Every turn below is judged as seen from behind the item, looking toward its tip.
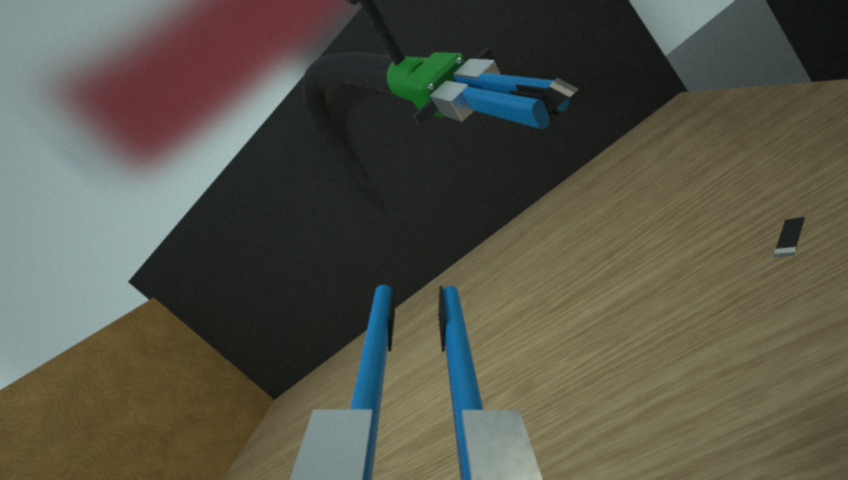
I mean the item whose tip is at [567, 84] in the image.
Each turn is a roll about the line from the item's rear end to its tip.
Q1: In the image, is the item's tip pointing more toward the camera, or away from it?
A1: Toward
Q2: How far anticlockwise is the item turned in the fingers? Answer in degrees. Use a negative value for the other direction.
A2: -21.2
